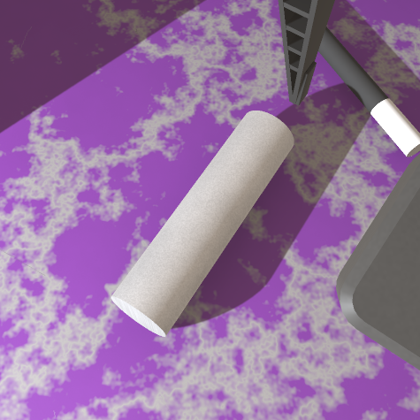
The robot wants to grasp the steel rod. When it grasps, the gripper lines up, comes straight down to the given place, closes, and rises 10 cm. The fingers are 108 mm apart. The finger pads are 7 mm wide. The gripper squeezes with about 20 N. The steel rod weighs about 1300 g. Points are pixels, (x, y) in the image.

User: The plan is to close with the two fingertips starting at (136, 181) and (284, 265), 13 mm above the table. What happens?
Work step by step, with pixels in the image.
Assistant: Way in: clear.
The fingers overlap it by 25 mm from their tips.
Width at the pads: 37 mm
Once gripped, the pads press on it head-on.
Weight: about 1300 g
Center of mass: (208, 216), 2 mm horizontally from the middle of where it's gripped
The pads can hold that.
Answer: It's held firmly, and lifts cleanly.
